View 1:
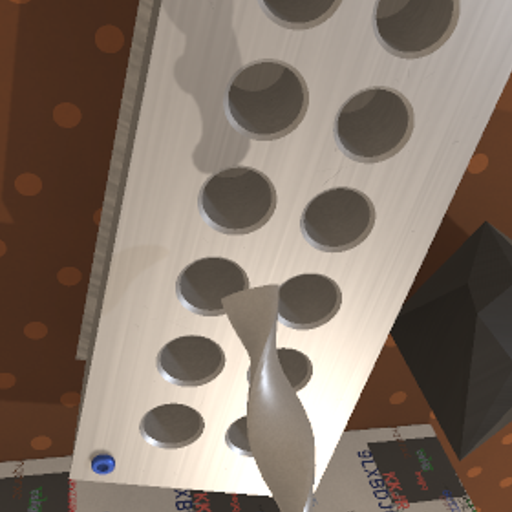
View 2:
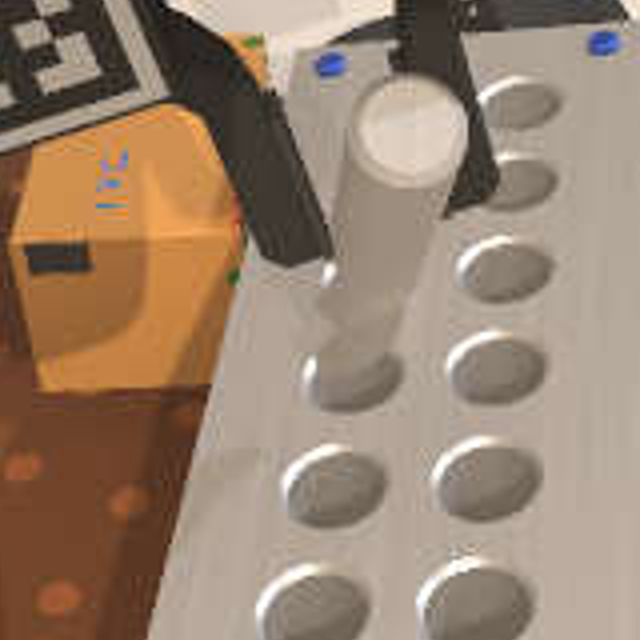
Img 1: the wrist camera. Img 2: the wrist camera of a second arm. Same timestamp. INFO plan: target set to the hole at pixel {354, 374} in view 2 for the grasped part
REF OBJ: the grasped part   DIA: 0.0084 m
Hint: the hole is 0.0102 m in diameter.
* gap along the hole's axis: 11.5 mm
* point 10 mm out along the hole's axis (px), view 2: (336, 307)

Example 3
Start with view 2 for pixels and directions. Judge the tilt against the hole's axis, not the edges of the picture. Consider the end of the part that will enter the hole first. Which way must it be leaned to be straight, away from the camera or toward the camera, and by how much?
Toward the camera, 37°
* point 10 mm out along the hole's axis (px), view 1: (243, 237)

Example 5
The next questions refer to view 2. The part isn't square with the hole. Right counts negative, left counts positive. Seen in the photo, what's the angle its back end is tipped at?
-6°

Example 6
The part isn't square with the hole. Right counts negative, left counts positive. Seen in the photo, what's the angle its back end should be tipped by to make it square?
6°
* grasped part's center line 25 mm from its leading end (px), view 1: (289, 477)
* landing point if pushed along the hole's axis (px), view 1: (242, 247)
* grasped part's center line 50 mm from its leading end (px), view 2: (387, 207)
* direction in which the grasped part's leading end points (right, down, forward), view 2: [-0.10, 0.37, 0.92]

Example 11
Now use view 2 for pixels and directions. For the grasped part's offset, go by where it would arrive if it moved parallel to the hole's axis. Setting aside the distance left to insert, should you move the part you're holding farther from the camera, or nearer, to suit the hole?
Farther
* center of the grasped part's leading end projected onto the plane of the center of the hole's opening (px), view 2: (370, 425)
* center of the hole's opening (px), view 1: (237, 201)
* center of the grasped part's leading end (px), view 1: (249, 292)
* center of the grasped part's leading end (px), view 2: (350, 345)
